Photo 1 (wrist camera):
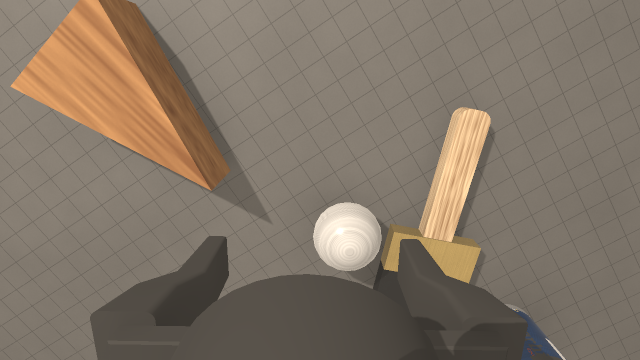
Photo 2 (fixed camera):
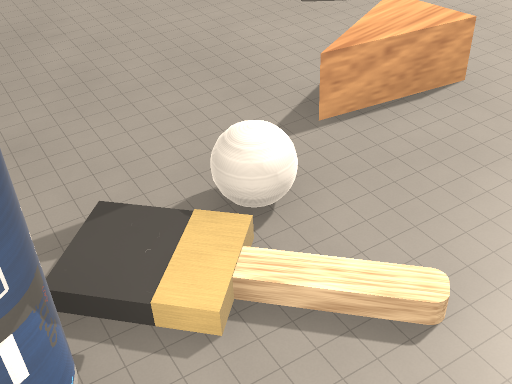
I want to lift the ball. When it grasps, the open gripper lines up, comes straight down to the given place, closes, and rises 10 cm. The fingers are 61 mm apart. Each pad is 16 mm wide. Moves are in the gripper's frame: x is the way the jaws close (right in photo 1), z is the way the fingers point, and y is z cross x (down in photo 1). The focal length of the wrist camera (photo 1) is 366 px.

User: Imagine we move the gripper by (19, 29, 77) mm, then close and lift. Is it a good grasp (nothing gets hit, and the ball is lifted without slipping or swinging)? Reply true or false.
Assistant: true

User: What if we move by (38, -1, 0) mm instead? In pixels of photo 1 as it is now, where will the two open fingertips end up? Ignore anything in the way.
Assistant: (334, 257) and (505, 259)

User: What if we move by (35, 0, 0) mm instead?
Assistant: (327, 258) and (498, 261)

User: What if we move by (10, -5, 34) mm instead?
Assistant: (269, 210) and (406, 212)

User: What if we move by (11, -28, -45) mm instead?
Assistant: (218, 243) and (498, 247)

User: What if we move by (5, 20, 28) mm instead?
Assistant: (256, 268) and (393, 270)

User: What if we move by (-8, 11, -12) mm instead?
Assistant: (198, 304) and (380, 307)
